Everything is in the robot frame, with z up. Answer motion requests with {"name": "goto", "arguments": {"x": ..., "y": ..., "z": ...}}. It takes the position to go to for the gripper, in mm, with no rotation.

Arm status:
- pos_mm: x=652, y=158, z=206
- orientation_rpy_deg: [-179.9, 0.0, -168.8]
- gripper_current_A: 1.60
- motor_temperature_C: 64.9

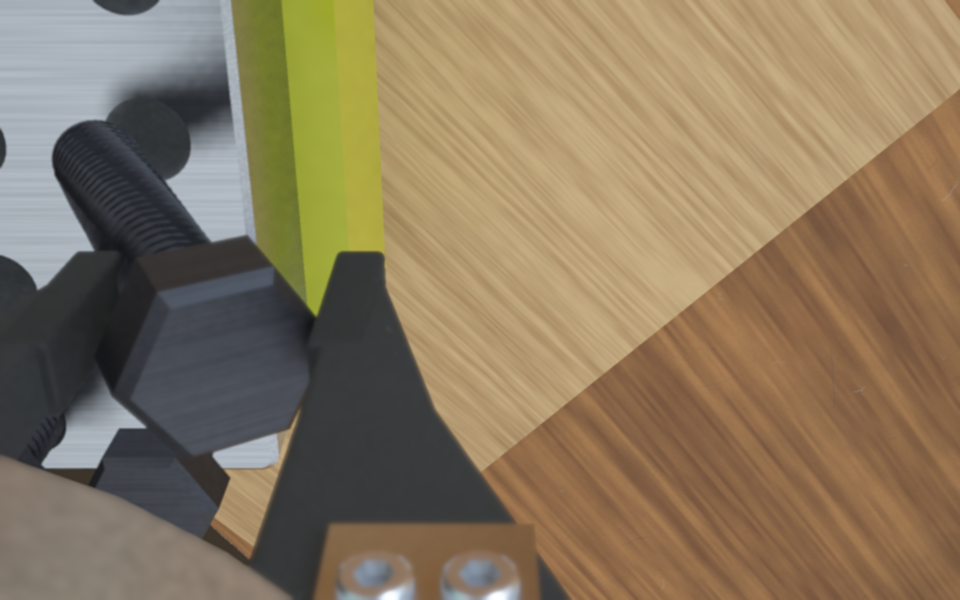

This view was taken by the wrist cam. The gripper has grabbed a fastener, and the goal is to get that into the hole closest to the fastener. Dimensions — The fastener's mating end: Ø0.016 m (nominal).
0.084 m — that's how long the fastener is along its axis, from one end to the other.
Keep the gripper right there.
{"name": "goto", "arguments": {"x": 652, "y": 158, "z": 206}}

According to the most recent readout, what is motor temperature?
64.9 C
